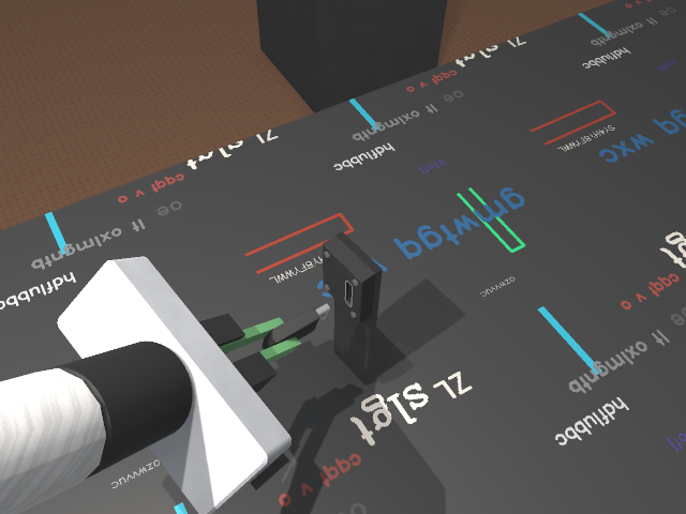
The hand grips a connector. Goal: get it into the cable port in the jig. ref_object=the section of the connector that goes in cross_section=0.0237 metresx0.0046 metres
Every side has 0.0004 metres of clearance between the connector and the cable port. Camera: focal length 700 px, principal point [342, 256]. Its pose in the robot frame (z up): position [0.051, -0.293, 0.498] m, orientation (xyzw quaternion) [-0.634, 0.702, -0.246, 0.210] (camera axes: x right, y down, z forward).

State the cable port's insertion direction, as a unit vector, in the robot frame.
[0.55, -0.84, 0.00]

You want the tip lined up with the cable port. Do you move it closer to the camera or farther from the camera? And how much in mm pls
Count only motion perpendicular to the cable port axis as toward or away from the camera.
0.3 mm farther

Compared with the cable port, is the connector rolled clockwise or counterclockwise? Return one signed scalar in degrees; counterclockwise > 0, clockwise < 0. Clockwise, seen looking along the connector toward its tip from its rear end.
-17

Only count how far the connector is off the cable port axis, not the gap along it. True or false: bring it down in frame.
False

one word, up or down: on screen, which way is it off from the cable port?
down

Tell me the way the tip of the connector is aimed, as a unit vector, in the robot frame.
[0.49, -0.87, 0.00]

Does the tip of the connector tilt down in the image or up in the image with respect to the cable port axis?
Down

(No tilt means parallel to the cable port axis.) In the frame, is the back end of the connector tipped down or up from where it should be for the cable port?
up

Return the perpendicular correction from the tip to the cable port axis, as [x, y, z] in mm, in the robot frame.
[1.0, 0.7, 0.3]
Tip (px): [325, 311]
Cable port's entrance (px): [348, 293]
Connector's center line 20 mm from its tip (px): [299, 326]
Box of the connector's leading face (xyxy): [321, 302, 331, 320]
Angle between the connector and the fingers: 48°
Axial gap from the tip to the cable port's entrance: 19.9 mm
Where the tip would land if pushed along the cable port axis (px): [349, 295]
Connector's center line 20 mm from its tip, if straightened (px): [300, 328]
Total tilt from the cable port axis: 4°
